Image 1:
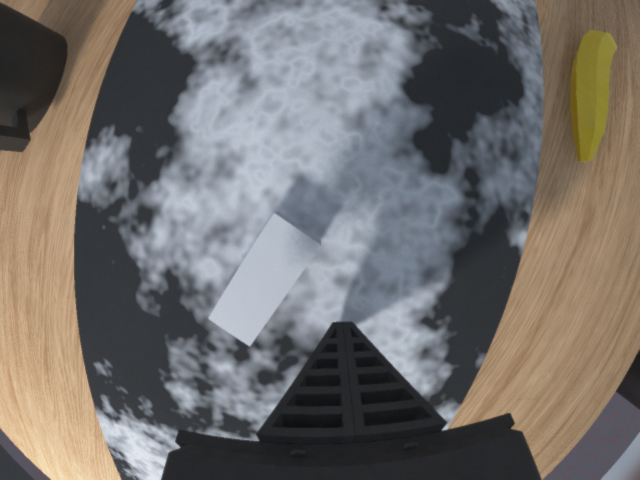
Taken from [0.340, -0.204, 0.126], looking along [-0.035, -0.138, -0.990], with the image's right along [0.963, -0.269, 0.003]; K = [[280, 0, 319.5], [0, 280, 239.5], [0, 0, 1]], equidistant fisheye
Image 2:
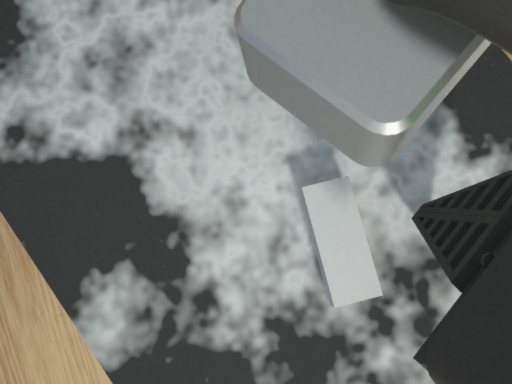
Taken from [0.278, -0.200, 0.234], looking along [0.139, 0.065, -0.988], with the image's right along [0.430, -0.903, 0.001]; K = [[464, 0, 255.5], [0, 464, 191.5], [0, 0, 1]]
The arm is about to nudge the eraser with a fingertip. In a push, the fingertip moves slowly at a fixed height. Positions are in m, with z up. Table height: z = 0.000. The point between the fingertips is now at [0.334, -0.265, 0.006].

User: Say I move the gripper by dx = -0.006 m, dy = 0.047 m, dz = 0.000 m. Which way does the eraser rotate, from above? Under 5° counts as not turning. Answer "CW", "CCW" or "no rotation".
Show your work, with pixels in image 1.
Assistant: The push goes from [342, 329] to [301, 237].
In image 1, it goes mostly up.
The center of mass is at [262, 280].
The push's line passes right of the center of mass.
Pushing up, right of the center of mass, turns it counterclockwise.
Answer: CCW
